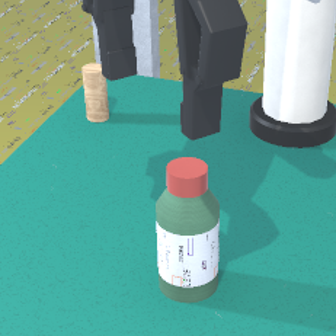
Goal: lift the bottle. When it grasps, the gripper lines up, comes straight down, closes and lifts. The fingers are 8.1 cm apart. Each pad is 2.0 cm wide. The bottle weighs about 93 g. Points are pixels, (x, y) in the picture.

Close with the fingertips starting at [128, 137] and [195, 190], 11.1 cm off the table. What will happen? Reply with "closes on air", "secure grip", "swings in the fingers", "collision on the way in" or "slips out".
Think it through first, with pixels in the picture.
Way in: clear.
Between the pads: nothing. They close 1.1 cm short of it.
Answer: closes on air
